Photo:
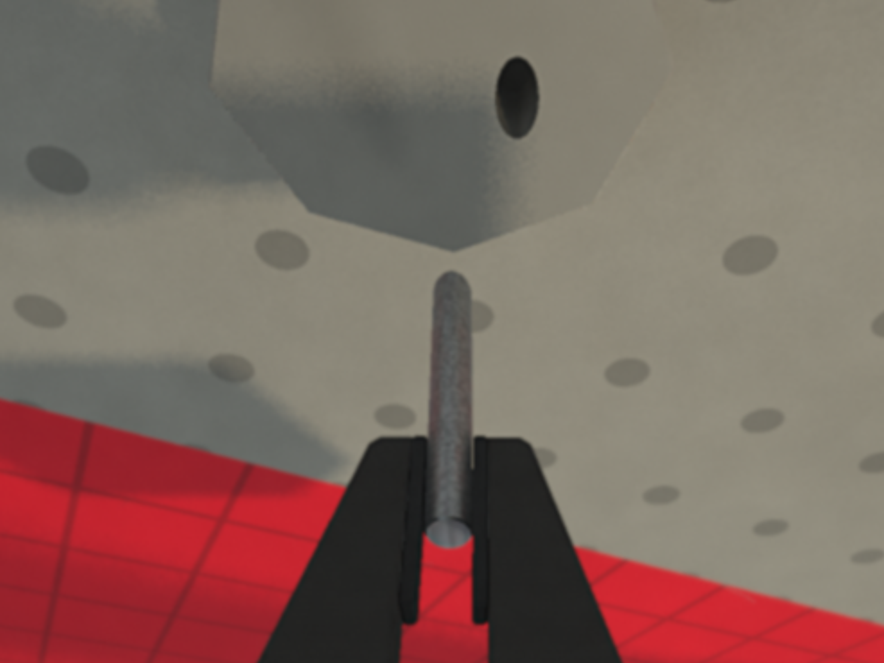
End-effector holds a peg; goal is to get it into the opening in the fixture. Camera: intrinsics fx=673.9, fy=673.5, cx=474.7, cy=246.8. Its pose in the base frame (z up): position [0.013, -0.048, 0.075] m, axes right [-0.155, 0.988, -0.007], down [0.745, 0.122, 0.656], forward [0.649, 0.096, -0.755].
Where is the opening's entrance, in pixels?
[517, 99]
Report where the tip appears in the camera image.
[452, 294]
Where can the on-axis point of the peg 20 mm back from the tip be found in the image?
[449, 479]
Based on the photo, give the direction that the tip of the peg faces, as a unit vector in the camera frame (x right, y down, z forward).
[-0.01, -0.78, 0.62]
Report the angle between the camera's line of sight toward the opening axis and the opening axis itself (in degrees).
29°
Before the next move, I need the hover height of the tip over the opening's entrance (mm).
9 mm
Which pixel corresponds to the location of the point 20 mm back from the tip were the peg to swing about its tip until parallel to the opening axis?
[444, 460]
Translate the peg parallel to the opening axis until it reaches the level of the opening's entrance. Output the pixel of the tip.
[455, 239]
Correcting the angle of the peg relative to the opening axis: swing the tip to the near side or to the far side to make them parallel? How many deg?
Far side, 10°
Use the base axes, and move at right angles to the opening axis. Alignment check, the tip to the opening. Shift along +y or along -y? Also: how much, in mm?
+y, 4 mm
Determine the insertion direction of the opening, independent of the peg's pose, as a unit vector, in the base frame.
[0.00, 0.00, -1.00]
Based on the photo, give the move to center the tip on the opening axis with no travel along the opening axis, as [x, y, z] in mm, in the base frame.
[-19.2, 3.6, 0.0]
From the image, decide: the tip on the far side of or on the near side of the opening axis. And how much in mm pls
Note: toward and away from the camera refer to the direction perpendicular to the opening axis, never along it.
Far side, 18 mm
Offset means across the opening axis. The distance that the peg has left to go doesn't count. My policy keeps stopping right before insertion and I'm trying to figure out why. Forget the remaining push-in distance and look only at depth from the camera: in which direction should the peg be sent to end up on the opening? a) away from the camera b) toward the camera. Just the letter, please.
b
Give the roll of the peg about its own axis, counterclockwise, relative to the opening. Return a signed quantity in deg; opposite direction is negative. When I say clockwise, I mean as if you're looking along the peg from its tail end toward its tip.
-3
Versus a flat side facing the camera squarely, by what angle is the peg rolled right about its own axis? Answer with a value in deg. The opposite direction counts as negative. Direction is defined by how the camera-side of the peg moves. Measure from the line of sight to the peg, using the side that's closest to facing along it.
-2
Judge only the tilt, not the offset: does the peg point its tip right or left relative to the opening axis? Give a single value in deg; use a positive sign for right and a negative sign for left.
-1
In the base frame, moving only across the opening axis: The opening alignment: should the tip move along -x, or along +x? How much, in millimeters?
-x, 19 mm
